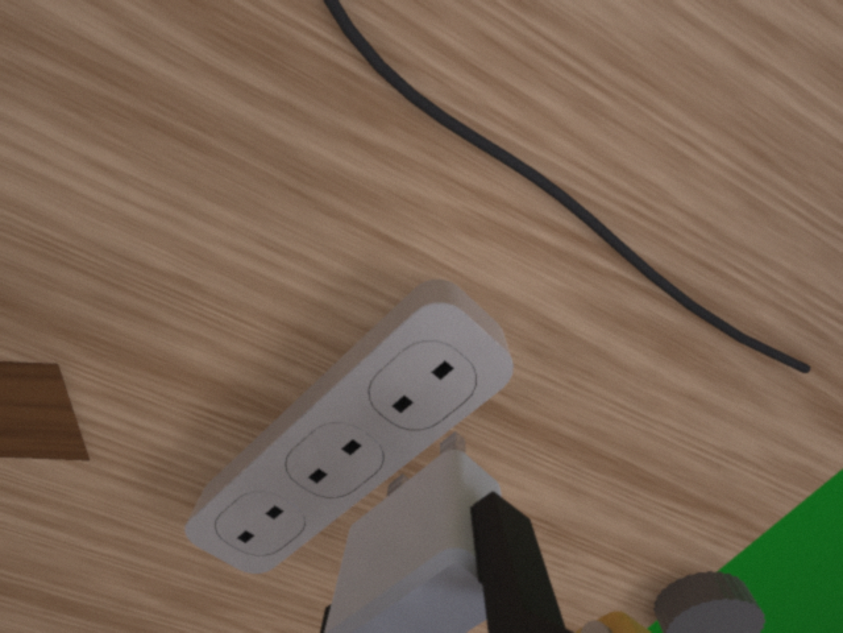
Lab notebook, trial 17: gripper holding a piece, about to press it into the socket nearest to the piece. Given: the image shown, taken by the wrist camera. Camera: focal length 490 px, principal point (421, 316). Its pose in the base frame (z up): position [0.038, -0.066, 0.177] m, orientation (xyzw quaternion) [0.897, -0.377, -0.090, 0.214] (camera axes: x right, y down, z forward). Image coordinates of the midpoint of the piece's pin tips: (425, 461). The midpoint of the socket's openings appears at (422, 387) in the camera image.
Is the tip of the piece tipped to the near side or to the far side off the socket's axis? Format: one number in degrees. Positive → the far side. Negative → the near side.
+5
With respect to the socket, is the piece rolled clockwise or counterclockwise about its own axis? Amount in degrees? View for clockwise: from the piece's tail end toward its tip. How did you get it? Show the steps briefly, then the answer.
Across its tip, its midline runs from (421, 457) to (430, 465)
Matched to the socket, that would run from (421, 457) to (430, 465)
So it's rolled about 0°
Answer: 0°
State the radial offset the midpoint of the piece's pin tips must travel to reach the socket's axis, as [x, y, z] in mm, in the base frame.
[-4.1, -2.6, 0.0]
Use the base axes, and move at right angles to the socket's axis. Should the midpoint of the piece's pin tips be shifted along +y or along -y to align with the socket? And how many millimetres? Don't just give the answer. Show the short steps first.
Move right ≈ -1.1 mm, along [0.70, -0.71, 0.00]
Move to the far side ≈ 4.7 mm, along [-0.71, -0.70, 0.00]
y: -1.1 × -0.71 + 4.7 × -0.7 = -2.5 mm
Answer: -y, 2.5 mm
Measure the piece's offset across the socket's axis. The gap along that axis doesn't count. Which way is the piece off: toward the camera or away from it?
Toward the camera, 4.7 mm.
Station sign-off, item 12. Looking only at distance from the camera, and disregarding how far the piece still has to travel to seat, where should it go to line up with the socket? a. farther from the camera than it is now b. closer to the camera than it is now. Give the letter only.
a
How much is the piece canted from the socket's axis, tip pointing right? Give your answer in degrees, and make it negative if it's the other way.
+3
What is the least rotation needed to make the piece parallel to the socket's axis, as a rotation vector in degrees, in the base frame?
[6, -2, 0]
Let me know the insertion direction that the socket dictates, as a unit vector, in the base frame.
[0.00, 0.00, -1.00]
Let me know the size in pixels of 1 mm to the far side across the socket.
2.2
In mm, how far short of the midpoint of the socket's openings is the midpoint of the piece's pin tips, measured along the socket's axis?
44.7 mm
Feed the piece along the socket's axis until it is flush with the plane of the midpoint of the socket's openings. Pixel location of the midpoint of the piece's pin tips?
(424, 377)
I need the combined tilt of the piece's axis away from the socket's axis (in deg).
6°
